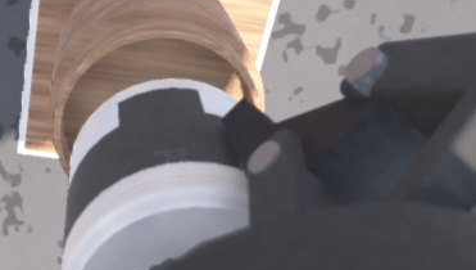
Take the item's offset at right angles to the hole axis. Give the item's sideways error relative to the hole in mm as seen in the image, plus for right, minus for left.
+0.6 mm
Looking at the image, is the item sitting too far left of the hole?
No
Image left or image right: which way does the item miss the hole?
Image right
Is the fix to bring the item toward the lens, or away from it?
Toward the lens, 1.5 mm.
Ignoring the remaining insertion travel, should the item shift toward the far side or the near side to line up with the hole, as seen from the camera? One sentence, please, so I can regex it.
It should shift toward the near side.
